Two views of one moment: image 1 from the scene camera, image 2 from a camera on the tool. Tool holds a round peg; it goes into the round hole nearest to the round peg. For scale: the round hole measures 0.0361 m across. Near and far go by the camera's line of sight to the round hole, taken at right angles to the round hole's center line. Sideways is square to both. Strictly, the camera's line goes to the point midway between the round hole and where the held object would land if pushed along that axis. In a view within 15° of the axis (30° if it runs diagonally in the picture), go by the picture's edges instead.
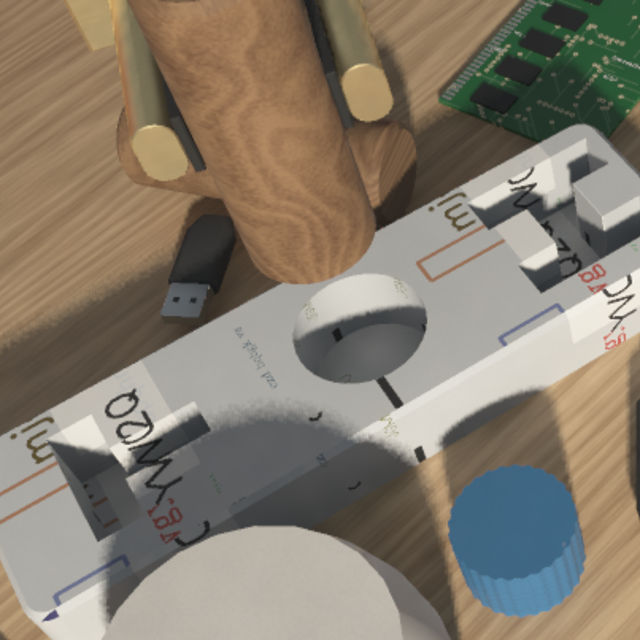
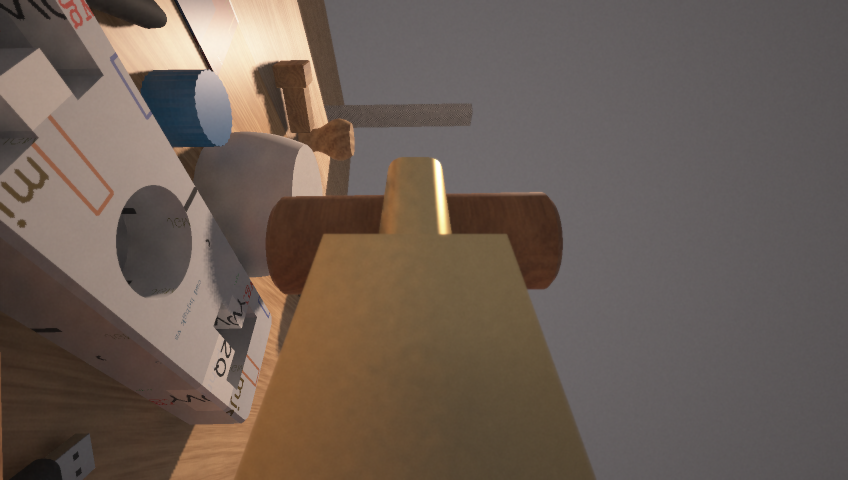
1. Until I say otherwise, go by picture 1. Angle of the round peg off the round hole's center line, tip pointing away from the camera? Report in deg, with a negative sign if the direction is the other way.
0.0
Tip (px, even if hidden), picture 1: (314, 238)
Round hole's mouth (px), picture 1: (360, 327)
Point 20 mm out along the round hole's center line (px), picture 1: (341, 281)
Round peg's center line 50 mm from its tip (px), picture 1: (252, 88)
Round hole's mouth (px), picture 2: (159, 242)
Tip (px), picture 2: (281, 245)
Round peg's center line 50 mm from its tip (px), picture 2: (436, 242)
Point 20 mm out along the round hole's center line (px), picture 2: (222, 240)
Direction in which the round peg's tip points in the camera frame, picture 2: [-1.00, 0.02, -0.01]
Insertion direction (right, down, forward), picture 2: [-1.00, 0.02, -0.01]
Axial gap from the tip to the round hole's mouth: 38.2 mm
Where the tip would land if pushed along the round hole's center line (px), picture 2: (162, 247)
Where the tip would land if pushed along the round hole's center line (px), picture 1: (352, 330)
